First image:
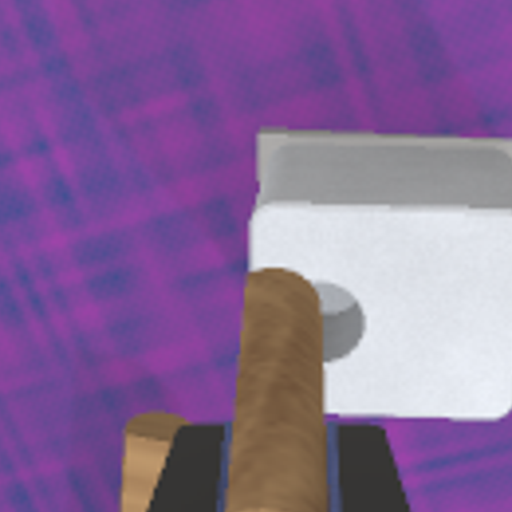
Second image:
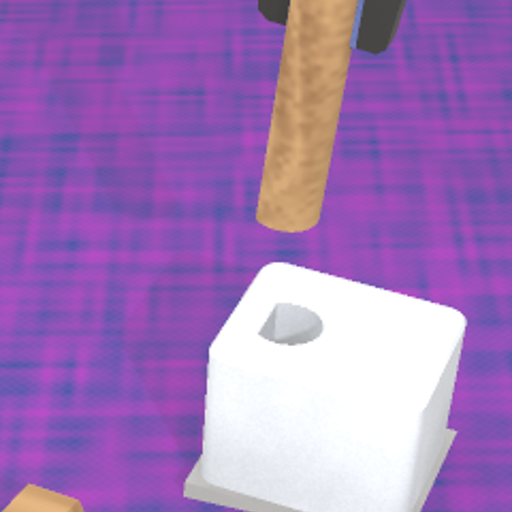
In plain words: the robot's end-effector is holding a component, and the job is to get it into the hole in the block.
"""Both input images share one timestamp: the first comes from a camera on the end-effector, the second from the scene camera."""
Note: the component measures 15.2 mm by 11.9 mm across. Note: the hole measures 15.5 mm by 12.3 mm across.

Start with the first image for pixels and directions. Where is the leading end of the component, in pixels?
(274, 311)
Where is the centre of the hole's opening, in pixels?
(320, 323)
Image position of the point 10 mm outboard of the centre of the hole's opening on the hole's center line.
(316, 348)
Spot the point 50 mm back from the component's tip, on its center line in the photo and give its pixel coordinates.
(267, 483)
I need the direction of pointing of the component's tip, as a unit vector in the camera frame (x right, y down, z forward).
[0.00, -0.49, 0.87]
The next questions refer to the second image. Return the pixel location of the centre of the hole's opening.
(287, 322)
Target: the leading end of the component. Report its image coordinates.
(284, 210)
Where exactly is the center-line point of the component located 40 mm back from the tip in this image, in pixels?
(314, 38)
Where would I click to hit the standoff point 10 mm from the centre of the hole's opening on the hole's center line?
(291, 283)
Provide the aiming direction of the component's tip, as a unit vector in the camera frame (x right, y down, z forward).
[-0.14, 0.65, 0.74]
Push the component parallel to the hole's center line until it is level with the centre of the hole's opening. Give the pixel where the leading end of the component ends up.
(276, 288)
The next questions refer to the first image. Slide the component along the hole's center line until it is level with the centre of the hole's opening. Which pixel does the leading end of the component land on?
(284, 264)
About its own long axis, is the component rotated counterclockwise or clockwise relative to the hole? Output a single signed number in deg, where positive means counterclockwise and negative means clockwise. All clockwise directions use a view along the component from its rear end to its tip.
0
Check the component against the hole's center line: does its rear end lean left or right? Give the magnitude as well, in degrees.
right, 4 degrees
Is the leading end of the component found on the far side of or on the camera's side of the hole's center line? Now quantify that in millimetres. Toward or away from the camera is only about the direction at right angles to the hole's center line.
camera's side, 10.0 mm
